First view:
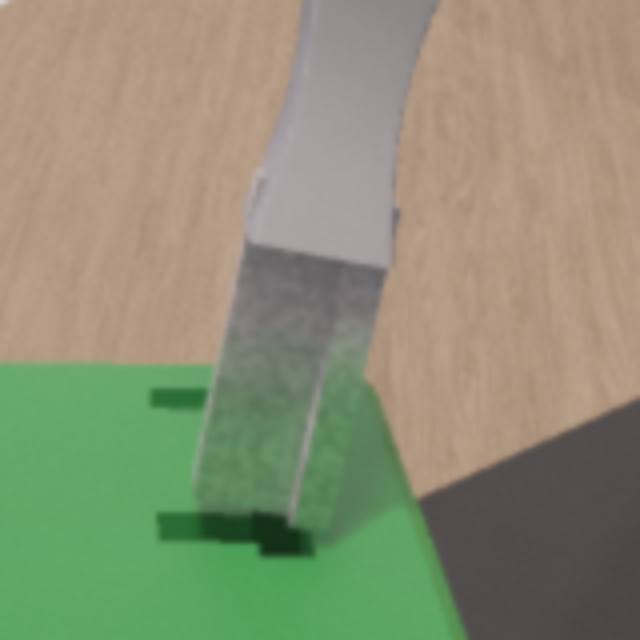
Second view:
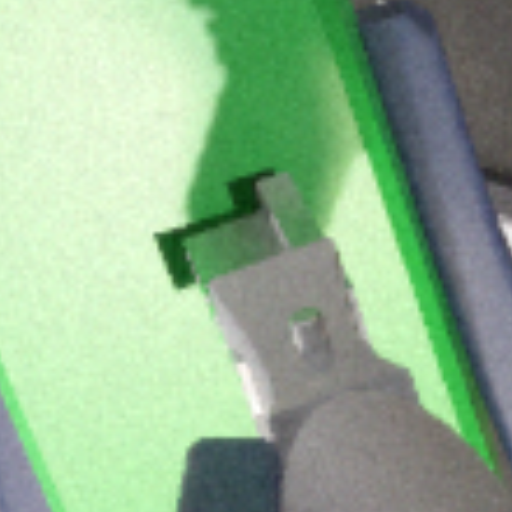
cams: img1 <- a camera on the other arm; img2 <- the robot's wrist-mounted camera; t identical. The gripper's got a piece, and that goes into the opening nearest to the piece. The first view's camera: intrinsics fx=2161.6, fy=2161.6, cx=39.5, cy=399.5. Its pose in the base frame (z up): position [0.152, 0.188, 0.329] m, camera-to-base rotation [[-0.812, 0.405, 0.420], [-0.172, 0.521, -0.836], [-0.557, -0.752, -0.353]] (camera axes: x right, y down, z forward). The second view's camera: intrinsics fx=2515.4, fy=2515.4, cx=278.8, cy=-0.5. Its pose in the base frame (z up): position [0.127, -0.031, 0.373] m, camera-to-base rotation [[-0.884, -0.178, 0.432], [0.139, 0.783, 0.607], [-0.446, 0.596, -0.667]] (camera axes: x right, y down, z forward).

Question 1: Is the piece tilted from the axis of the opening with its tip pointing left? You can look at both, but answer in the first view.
yes

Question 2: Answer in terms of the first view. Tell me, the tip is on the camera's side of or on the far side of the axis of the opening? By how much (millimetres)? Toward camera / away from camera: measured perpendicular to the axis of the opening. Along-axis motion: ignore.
0.7 mm to the far side

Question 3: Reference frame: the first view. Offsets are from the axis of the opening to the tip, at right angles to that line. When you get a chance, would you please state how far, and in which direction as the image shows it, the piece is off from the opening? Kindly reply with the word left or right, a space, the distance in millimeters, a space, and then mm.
right 1.3 mm

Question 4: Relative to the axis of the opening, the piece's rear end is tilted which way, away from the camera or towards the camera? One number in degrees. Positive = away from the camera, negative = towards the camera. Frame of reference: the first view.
5
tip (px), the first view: (257, 501)
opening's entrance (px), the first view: (233, 527)
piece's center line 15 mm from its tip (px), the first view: (309, 256)
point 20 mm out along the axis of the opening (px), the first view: (244, 197)
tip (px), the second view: (246, 241)
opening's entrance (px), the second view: (228, 243)
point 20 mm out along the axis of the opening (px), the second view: (242, 412)
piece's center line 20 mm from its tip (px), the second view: (312, 372)
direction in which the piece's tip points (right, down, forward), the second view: [-0.20, -0.29, 0.93]
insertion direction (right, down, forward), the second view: [-0.06, -0.41, 0.91]
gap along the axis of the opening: 1.4 mm
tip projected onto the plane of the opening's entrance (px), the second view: (245, 230)
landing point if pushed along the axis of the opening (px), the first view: (256, 524)
